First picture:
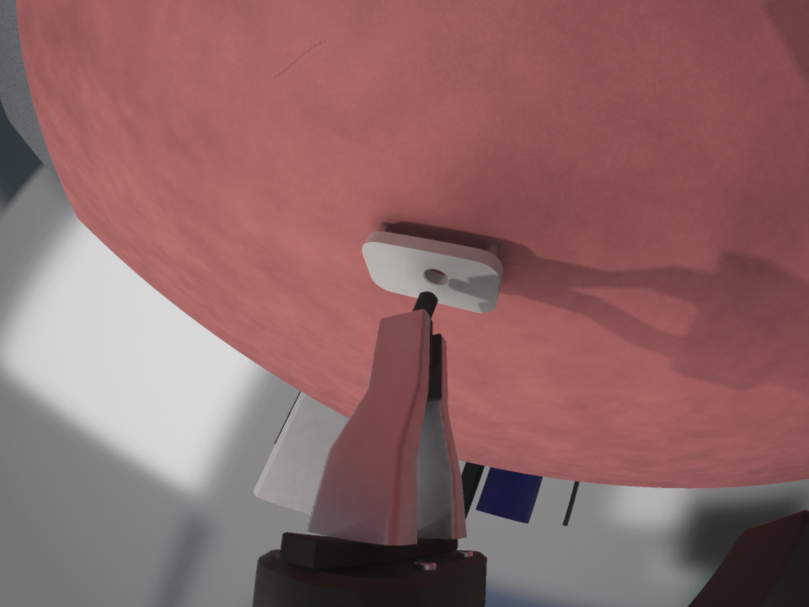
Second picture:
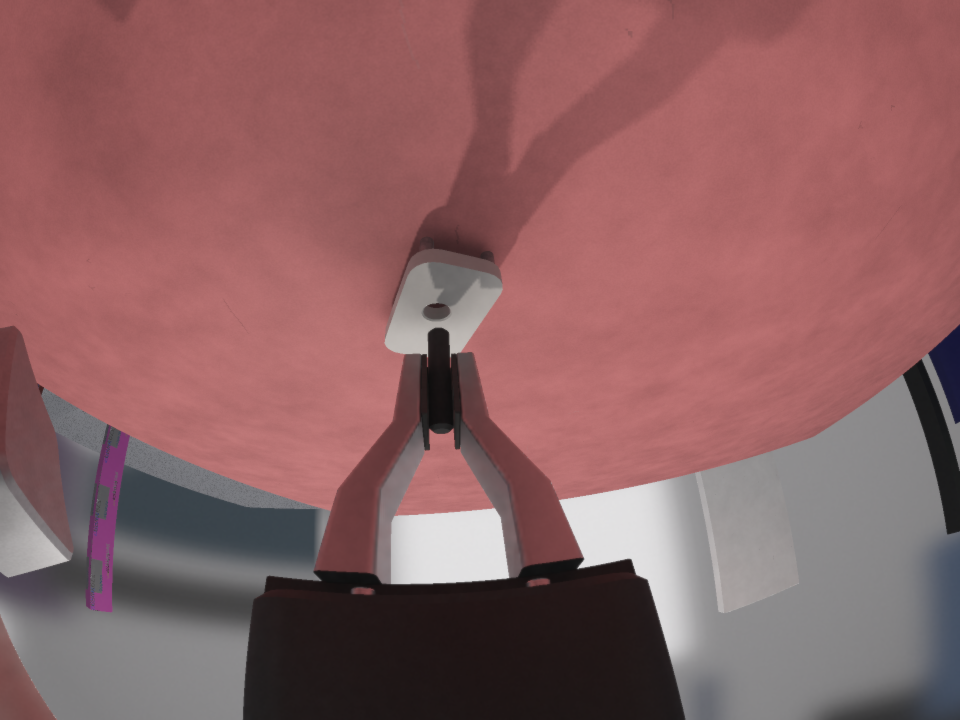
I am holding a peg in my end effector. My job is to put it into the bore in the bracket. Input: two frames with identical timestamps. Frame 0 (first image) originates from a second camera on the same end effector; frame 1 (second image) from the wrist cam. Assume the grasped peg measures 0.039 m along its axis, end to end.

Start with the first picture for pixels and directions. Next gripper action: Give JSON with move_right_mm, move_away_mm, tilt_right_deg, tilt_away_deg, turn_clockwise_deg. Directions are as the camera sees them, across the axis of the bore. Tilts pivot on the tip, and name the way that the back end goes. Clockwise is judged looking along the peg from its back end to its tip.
{"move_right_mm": -0.2, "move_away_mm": -0.4, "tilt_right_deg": 0, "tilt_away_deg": 0, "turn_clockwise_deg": 0}
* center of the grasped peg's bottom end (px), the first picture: (429, 295)
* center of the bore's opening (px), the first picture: (436, 278)
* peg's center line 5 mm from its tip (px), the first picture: (425, 305)
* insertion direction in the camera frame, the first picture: [0.36, -0.80, 0.47]
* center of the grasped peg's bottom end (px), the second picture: (438, 331)
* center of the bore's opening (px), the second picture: (436, 312)
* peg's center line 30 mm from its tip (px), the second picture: (440, 406)
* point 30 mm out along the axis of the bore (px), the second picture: (438, 383)
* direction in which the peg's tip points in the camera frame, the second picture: [-0.08, -0.86, 0.50]
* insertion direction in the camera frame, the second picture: [-0.08, -0.86, 0.50]
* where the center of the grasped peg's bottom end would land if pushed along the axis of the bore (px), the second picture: (438, 312)
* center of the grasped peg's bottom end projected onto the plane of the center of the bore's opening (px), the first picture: (436, 278)
